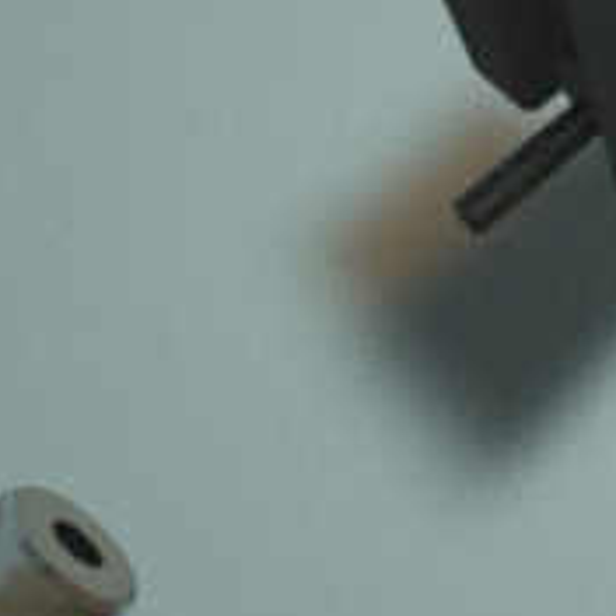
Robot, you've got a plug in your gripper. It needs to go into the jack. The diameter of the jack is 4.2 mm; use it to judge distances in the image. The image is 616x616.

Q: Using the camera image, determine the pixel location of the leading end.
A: (463, 222)
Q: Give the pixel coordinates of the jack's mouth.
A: (77, 544)
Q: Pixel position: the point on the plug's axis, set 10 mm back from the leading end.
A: (560, 140)
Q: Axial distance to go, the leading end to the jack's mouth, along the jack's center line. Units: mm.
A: 30.4 mm
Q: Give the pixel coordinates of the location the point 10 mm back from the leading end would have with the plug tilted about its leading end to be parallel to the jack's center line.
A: (560, 140)
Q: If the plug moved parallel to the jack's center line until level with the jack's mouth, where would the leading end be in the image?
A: (77, 544)
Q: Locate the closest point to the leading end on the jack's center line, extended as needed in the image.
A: (463, 222)
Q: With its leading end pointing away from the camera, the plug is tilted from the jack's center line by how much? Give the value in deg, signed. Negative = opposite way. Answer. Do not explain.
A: 0
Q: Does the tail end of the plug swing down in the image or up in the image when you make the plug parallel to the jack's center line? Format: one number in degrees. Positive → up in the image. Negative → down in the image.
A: 0
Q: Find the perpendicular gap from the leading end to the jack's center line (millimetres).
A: 0.1 mm
